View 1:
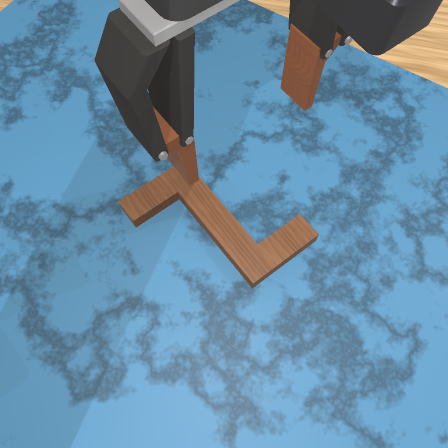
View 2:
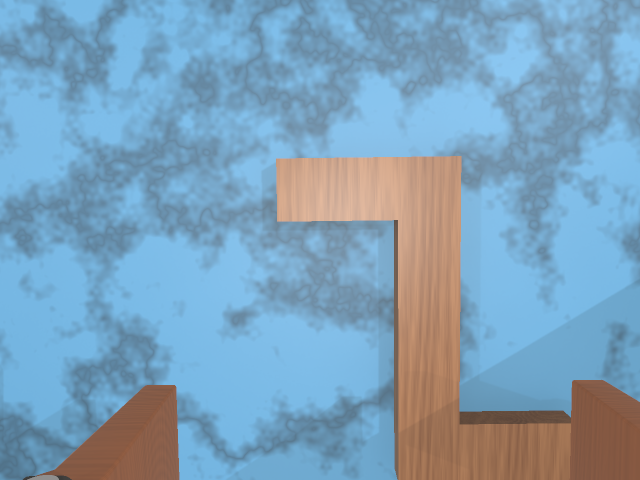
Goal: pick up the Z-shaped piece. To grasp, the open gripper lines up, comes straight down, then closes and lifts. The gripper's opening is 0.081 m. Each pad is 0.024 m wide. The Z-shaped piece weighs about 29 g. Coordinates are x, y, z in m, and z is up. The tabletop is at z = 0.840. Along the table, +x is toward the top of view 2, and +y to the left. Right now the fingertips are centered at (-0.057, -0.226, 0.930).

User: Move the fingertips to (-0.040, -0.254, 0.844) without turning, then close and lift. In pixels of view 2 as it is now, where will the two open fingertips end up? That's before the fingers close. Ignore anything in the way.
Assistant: (317, 289) and (547, 286)

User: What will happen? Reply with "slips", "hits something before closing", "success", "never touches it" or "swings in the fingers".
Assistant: success
